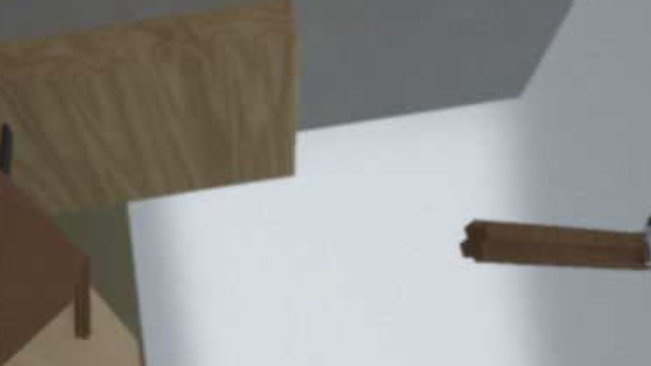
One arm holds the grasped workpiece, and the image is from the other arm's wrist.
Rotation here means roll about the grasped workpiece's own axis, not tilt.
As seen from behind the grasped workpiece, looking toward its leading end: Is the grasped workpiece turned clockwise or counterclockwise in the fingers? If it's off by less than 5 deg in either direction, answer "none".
clockwise
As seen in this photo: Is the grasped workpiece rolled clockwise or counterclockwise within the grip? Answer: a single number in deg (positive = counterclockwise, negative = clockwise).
+23
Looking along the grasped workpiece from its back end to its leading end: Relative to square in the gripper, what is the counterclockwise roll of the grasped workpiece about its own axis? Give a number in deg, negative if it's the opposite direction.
-23
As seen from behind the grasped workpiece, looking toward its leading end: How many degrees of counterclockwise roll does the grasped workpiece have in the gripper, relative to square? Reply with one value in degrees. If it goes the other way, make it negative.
-23
